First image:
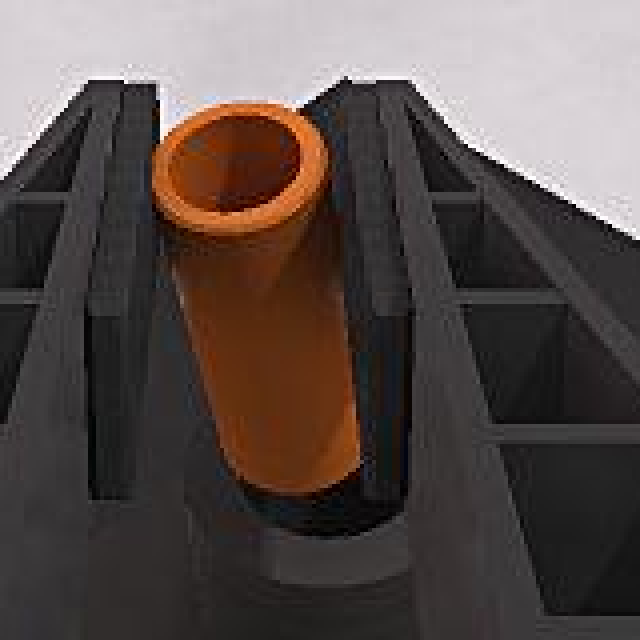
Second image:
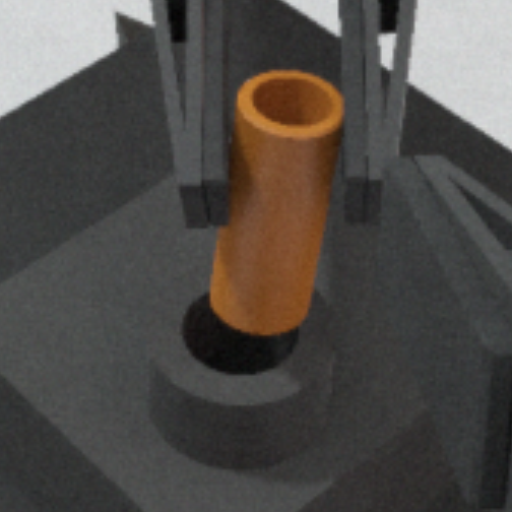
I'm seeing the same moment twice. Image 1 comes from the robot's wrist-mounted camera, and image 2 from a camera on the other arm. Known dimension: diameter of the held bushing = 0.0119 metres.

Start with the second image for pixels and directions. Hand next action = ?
Swing the held bushing's tail end 5° left and 6° toward the camera, pivoting on its tip. Move the held bushing 2.1 mm left. Then push it straight in.
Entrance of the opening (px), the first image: [329, 466]
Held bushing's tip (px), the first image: [298, 428]
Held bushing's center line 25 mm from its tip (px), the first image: [246, 209]
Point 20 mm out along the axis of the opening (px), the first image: [316, 281]
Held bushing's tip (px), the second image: [259, 299]
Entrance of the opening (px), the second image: [240, 329]
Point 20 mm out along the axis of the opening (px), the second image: [244, 215]
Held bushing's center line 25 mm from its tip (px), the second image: [286, 134]
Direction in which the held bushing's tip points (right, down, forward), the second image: [-0.05, 0.74, 0.67]
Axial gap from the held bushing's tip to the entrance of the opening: 5.1 mm
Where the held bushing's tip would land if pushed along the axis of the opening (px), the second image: [257, 327]
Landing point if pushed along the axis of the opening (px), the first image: [302, 472]

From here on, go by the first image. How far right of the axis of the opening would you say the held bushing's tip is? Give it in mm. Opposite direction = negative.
-2.2
